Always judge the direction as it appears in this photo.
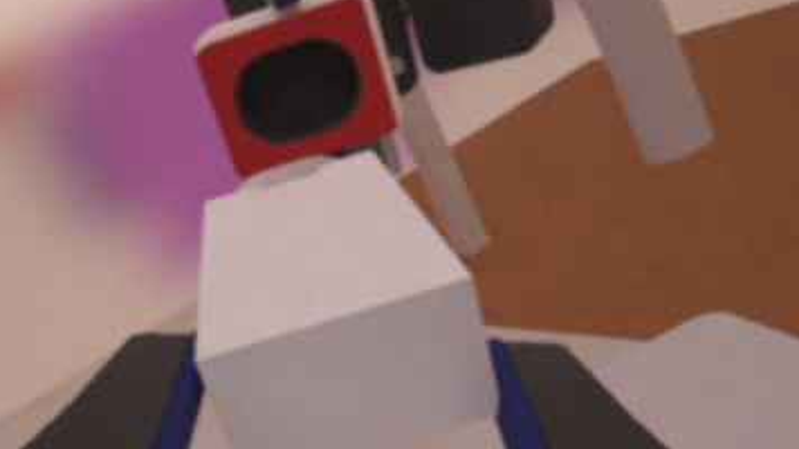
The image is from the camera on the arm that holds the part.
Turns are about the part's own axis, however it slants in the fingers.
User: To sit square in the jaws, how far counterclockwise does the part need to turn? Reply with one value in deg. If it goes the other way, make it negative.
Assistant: -17

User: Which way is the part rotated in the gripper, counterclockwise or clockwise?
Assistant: counterclockwise
